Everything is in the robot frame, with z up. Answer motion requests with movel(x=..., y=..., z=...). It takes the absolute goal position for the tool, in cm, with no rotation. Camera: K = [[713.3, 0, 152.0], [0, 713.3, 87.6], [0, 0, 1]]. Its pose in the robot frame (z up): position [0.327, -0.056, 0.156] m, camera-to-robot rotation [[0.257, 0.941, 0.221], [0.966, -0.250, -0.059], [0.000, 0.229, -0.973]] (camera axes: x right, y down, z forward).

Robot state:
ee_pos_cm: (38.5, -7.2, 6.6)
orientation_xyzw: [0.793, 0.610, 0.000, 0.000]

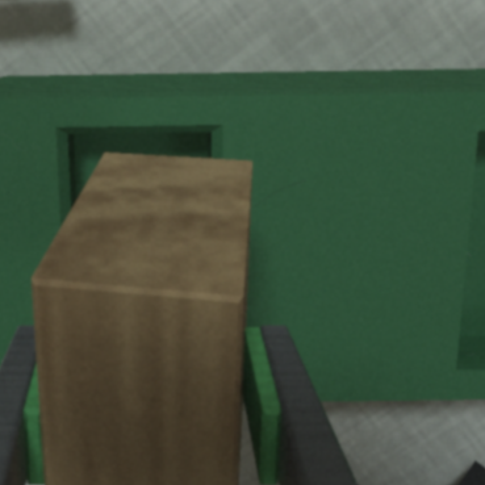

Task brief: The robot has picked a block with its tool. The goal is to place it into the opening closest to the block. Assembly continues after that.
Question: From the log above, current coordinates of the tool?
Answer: (38.5, -7.2, 6.6)
